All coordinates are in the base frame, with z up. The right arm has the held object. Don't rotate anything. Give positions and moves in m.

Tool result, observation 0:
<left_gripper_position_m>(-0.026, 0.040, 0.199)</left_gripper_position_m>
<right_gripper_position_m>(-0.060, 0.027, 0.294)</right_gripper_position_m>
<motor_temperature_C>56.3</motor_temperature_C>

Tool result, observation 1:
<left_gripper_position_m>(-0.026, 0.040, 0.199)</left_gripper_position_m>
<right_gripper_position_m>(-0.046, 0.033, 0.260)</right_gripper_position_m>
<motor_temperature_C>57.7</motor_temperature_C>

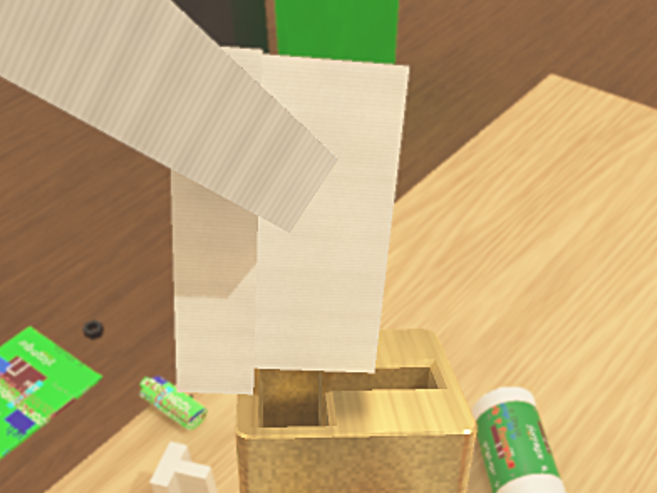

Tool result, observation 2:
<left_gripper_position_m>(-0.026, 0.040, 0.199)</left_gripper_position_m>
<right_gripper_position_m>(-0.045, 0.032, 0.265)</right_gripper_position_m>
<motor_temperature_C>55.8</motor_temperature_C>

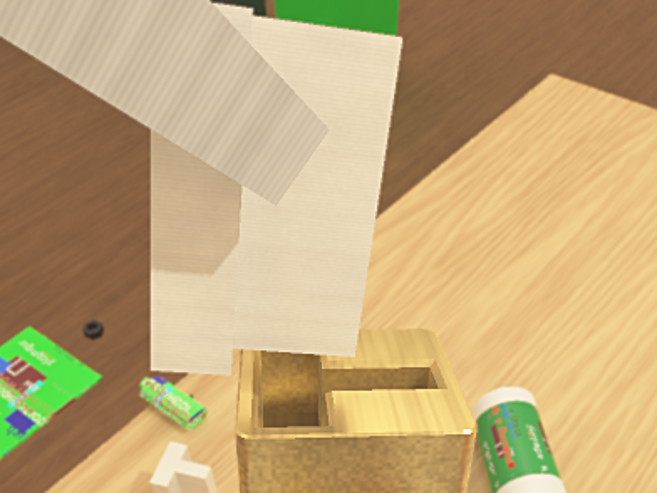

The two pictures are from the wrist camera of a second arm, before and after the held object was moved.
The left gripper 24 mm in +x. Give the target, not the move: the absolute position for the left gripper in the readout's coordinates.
(-0.002, 0.040, 0.199)
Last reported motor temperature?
55.8 C
